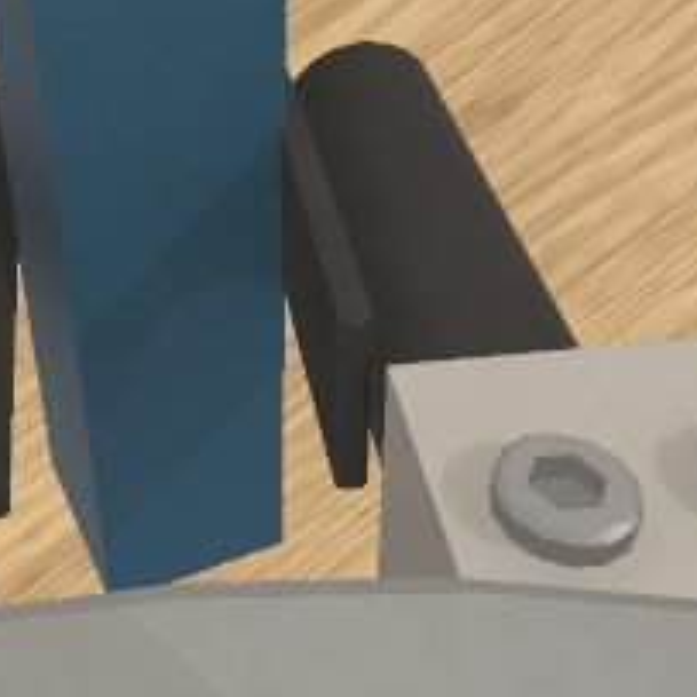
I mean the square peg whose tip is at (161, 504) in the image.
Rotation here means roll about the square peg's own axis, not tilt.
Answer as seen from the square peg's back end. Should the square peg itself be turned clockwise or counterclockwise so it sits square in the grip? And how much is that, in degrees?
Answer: clockwise, 17.8°
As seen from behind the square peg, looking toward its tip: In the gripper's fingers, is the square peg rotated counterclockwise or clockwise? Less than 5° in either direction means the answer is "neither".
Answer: counterclockwise
